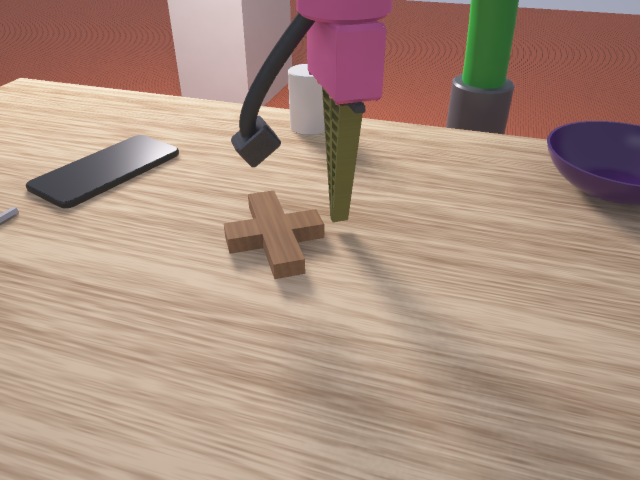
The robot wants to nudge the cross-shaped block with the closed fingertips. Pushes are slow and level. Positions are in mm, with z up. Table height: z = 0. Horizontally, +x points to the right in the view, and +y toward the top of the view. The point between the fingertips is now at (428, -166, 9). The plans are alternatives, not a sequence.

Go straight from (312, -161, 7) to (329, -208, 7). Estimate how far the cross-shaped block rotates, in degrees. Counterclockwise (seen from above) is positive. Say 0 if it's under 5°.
26

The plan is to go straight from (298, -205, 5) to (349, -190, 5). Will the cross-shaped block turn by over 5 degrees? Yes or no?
No

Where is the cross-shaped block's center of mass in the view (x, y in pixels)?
(274, 230)

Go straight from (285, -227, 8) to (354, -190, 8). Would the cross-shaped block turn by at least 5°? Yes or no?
No

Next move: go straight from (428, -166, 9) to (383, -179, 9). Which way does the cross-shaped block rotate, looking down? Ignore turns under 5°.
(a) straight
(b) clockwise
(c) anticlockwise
a

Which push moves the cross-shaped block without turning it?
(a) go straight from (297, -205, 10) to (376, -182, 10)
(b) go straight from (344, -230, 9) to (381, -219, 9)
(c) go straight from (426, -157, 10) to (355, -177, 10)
(a)

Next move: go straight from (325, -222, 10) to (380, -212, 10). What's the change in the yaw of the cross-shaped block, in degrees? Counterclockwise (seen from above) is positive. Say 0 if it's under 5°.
23

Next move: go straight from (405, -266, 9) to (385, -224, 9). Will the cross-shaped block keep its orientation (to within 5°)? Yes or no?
Yes

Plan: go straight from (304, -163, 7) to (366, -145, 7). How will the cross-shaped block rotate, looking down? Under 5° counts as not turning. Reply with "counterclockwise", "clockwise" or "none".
clockwise

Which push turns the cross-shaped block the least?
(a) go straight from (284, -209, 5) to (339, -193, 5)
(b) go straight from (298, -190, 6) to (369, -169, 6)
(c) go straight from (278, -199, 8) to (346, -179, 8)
(a)
